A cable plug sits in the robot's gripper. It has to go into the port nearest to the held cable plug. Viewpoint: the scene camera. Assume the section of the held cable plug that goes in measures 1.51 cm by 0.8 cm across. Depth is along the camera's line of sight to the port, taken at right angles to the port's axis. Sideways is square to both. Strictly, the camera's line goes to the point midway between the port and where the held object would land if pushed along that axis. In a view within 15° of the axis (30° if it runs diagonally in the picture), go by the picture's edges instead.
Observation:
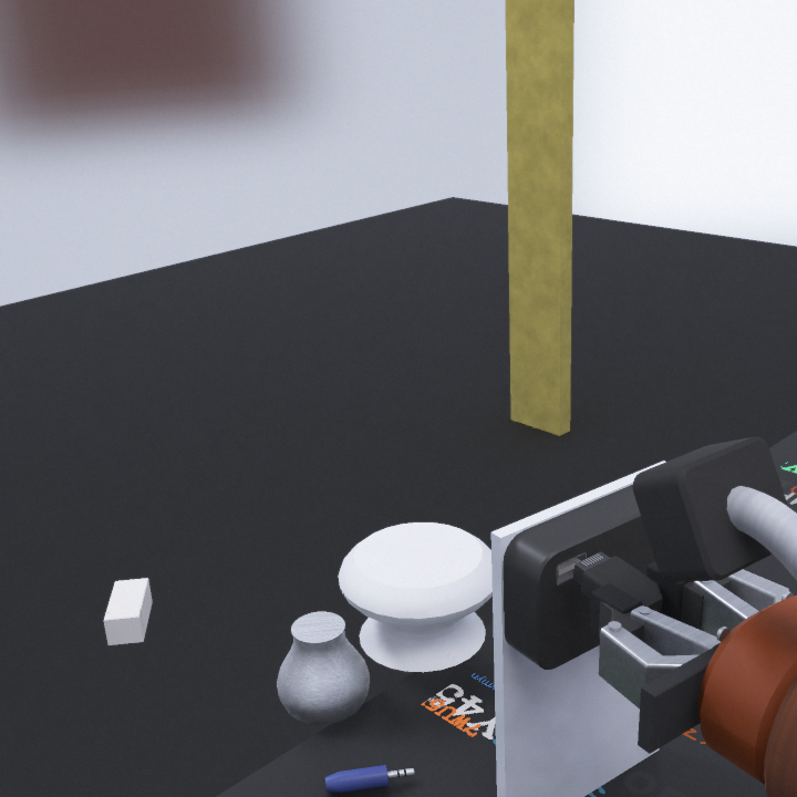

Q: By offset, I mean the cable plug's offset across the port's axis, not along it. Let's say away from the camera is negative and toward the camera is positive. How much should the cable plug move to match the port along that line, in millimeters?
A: -2.4 mm
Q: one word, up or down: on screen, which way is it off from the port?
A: up
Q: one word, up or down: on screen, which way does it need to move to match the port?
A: down
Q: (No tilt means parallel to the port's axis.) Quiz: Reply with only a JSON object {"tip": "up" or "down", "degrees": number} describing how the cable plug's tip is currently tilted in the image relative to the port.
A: {"tip": "up", "degrees": 4.8}
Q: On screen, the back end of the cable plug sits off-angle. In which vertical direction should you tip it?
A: Up
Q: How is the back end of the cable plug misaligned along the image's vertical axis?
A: Tilted down
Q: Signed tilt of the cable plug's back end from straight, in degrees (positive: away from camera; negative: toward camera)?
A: +6.1°
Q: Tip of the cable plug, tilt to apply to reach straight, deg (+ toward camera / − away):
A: -6.1°
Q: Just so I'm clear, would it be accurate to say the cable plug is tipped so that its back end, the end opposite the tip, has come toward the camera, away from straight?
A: No
